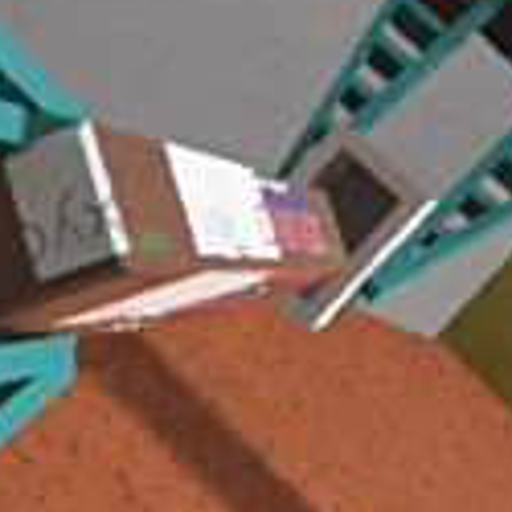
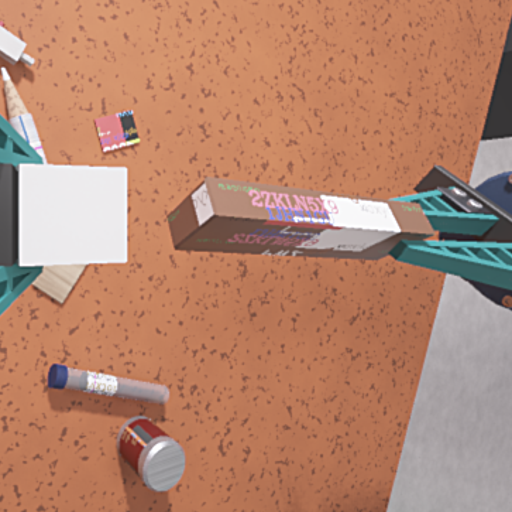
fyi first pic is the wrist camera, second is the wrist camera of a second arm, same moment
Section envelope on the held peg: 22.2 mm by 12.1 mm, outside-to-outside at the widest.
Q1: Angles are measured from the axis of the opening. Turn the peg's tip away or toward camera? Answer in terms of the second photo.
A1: away
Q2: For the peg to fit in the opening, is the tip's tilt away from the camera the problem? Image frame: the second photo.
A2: No
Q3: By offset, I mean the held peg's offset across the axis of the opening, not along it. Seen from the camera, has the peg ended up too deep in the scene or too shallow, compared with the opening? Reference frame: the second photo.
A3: Too deep
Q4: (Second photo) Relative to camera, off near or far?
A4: Far
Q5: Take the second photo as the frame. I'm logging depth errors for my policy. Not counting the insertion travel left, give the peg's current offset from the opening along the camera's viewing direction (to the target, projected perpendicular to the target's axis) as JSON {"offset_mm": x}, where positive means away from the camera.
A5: {"offset_mm": 7.0}
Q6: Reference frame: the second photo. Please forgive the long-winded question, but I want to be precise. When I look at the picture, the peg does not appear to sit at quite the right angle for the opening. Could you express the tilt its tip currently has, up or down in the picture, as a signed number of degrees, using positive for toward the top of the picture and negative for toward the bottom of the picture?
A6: +4°
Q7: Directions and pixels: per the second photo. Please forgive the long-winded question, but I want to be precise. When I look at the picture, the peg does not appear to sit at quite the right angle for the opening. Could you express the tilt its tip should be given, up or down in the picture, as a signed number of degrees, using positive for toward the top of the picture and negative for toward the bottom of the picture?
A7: -4°
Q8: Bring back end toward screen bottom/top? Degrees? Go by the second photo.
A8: Toward screen top, 4°
